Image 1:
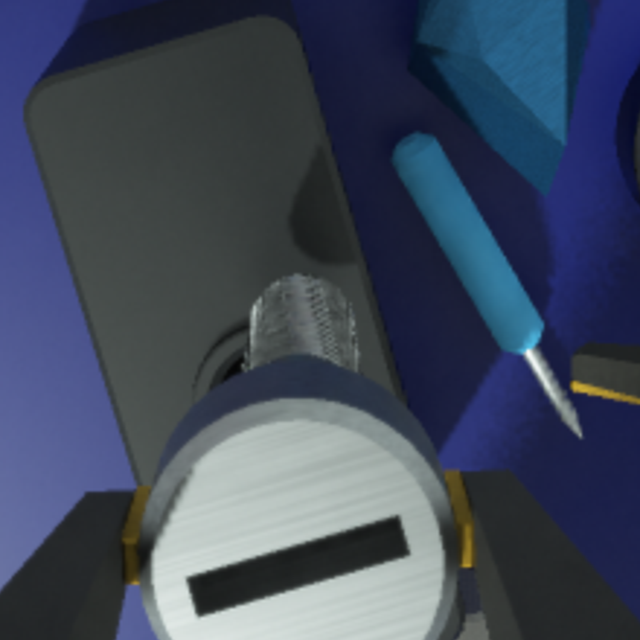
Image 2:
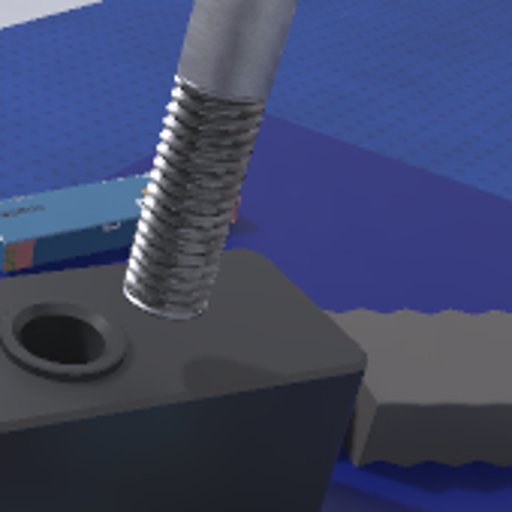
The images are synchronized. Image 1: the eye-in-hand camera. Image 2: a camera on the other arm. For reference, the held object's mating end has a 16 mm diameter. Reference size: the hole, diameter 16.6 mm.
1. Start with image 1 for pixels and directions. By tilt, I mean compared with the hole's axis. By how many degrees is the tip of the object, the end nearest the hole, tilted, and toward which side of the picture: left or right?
2° to the right

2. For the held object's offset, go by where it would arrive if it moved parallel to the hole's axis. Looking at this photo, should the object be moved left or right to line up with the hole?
It should be moved left.

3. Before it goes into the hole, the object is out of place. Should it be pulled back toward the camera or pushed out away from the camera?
Pushed out

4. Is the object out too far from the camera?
No

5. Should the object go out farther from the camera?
Yes

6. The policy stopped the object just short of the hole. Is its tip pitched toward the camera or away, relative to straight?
Its tip is pitched away from the camera.

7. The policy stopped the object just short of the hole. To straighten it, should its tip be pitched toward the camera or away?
Its tip should be pitched toward the camera.

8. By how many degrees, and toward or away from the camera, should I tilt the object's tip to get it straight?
5 degrees, toward the camera.
